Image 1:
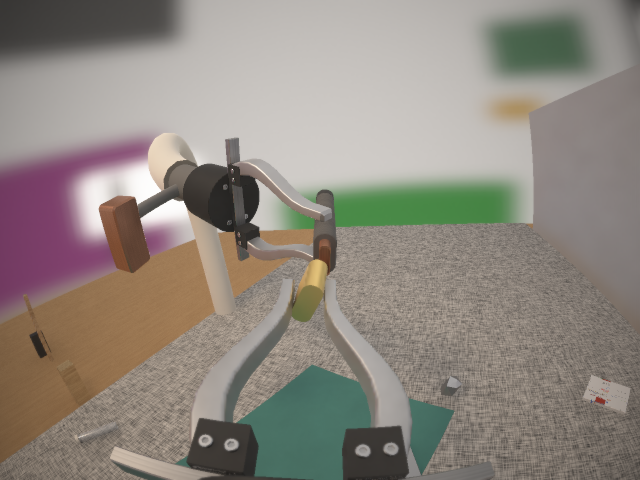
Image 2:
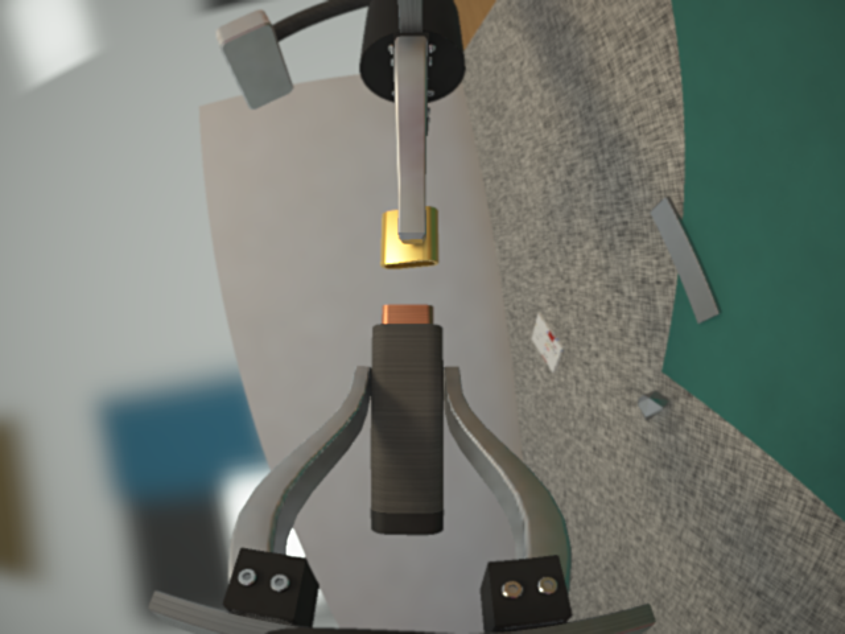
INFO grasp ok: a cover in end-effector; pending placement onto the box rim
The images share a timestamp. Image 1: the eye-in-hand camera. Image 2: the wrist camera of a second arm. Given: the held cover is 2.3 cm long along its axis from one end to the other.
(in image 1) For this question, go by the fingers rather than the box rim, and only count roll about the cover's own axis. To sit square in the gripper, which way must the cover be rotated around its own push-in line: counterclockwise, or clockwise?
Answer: It must be rotated counterclockwise, by 22 degrees.
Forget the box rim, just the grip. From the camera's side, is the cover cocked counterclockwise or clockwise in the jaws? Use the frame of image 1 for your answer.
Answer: clockwise
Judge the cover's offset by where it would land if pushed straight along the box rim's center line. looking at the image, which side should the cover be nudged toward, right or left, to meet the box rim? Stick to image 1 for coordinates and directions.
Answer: right
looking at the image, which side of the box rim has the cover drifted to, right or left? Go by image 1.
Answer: left
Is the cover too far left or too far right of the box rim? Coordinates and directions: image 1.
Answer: left
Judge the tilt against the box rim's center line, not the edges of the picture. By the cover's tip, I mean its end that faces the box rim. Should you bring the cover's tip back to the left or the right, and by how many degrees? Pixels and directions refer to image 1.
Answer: The left, 6°
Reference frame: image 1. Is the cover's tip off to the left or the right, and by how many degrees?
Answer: The right, 6°
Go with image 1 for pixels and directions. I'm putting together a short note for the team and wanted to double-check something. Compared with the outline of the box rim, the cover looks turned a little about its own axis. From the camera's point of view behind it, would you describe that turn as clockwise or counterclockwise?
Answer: Clockwise
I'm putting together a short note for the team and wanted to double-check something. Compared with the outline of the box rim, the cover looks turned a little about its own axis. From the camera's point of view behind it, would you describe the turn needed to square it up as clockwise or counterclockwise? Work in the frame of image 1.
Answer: Counterclockwise
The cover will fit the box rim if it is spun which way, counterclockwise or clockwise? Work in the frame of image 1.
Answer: counterclockwise
